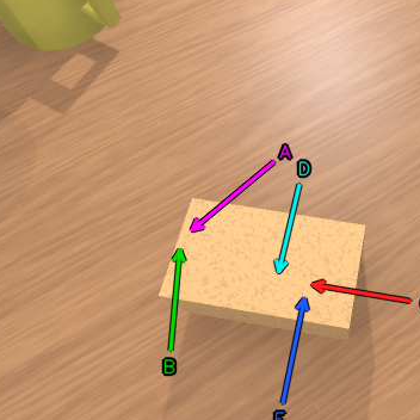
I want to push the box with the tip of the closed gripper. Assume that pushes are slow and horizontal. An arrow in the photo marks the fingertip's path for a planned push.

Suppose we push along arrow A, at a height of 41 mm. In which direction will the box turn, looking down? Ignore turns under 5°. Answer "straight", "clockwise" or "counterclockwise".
counterclockwise
